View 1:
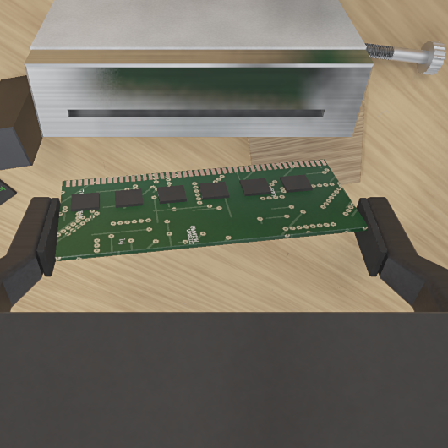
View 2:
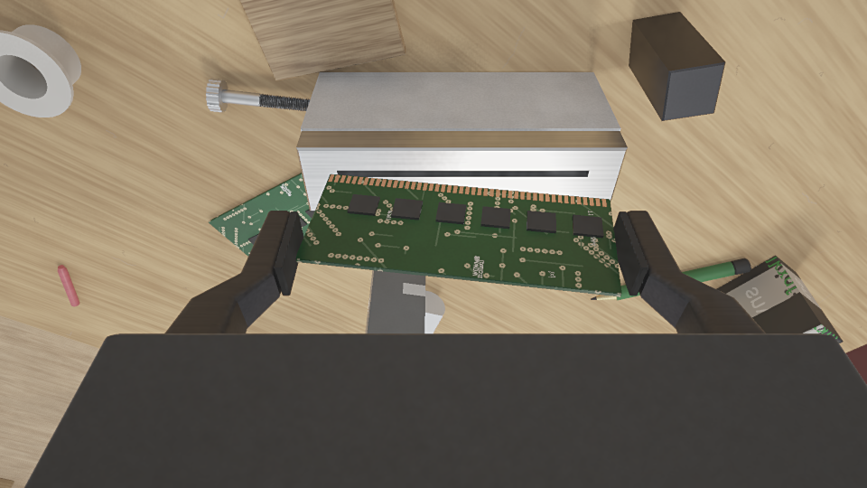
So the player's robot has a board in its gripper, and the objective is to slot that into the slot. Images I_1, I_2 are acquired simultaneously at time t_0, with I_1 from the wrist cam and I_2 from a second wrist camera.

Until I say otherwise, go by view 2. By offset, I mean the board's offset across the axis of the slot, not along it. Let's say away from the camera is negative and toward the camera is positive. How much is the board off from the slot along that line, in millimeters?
+10 mm
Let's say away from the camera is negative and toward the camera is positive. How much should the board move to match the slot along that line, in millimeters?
-10 mm
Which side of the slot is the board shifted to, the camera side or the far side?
The camera side, 10 mm.
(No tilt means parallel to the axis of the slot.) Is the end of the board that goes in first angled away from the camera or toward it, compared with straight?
toward
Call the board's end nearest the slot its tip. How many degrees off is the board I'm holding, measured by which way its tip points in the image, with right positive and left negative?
8°
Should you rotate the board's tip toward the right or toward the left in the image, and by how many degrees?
Toward the left, 8°
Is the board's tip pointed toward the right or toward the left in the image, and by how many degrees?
Toward the right, 8°
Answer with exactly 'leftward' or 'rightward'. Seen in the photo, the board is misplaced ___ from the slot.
rightward
